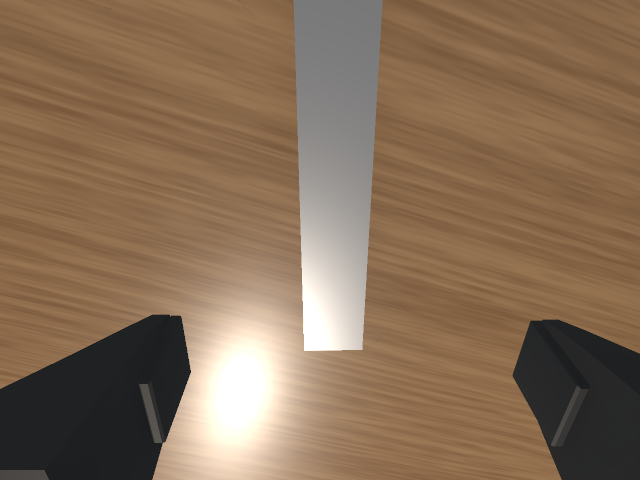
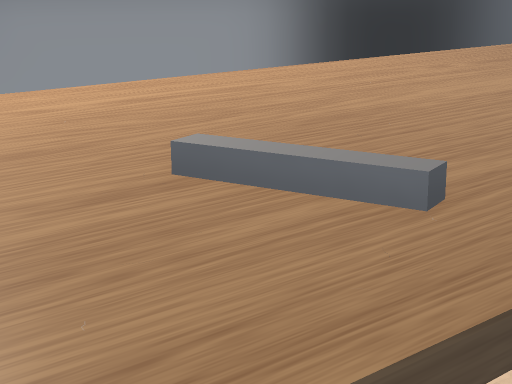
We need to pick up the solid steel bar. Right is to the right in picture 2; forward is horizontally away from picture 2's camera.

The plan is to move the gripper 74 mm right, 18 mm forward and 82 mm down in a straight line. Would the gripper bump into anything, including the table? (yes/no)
no
